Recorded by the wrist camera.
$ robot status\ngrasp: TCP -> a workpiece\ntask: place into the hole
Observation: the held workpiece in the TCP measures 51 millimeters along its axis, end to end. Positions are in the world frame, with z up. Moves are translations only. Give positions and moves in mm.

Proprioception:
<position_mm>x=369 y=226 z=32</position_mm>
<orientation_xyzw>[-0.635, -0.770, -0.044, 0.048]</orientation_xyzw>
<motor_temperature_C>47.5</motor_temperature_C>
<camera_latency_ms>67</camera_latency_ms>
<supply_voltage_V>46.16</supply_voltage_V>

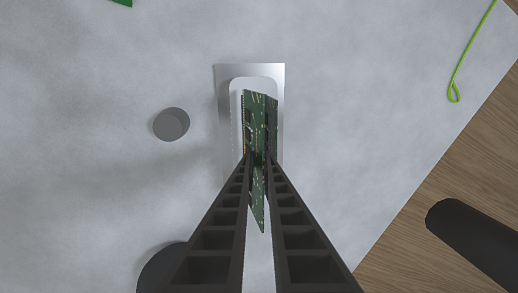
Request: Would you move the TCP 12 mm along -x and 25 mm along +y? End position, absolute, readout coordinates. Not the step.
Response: x=357 y=251 z=32

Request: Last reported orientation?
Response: [-0.635, -0.770, -0.044, 0.048]
